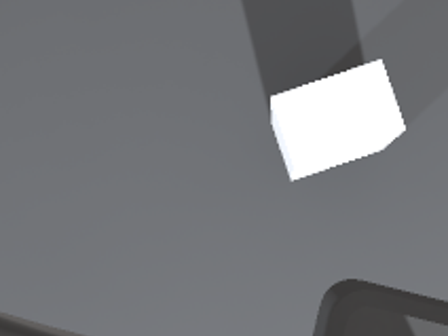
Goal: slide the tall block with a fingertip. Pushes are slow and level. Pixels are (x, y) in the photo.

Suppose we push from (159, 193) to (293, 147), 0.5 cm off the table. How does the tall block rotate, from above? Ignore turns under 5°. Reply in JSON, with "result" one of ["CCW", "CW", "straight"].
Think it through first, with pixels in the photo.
In the photo, it goes mostly right.
The center of mass is at (331, 126). Projected to the push's height, it's at (327, 135).
The push's line passes through the center of mass.
Pushing right, through the center of mass, slides it with almost no turn.
Answer: {"result": "straight"}
